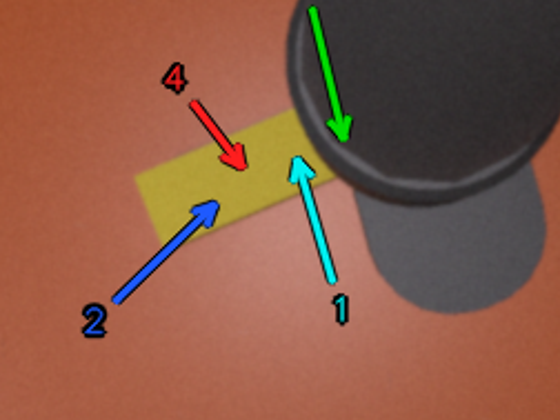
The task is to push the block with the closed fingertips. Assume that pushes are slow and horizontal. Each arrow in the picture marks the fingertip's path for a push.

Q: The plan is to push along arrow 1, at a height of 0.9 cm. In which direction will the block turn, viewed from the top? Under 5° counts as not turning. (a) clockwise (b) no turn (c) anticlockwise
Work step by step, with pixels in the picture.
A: The push goes from [332, 280] to [297, 160].
In the picture, it goes mostly up.
The center of mass is at [247, 173].
The push's line passes right of the center of mass.
Pushing up, right of the center of mass, turns it counterclockwise.
Answer: c
